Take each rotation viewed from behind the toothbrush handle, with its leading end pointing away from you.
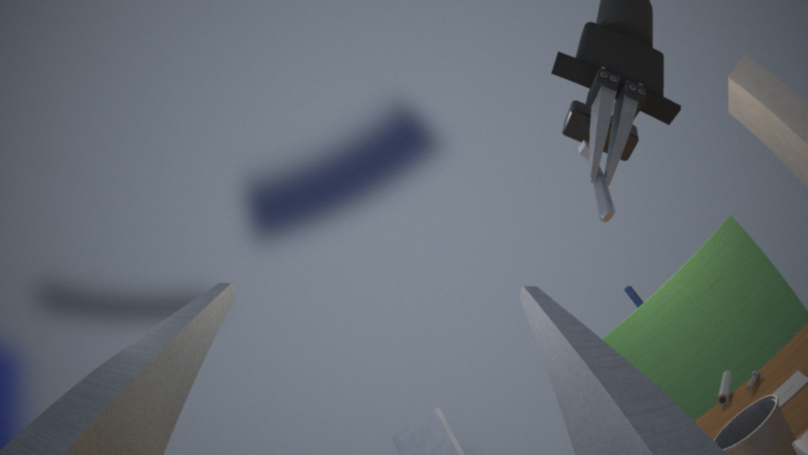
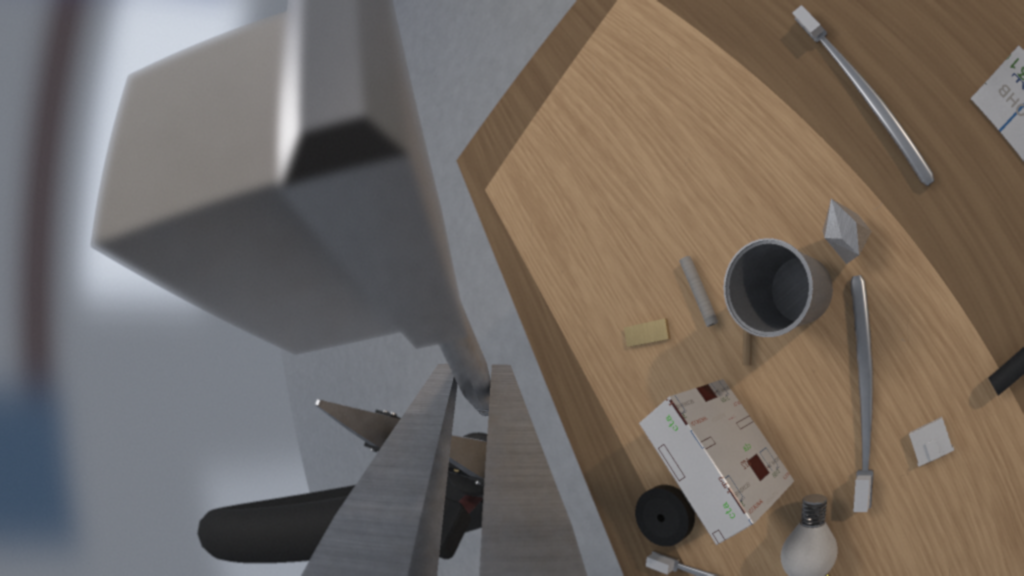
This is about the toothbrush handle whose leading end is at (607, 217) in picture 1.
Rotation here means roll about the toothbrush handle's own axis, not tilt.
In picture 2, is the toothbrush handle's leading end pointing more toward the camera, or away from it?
Away
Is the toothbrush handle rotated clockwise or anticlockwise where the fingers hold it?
Anticlockwise
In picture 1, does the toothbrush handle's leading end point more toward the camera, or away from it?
Toward
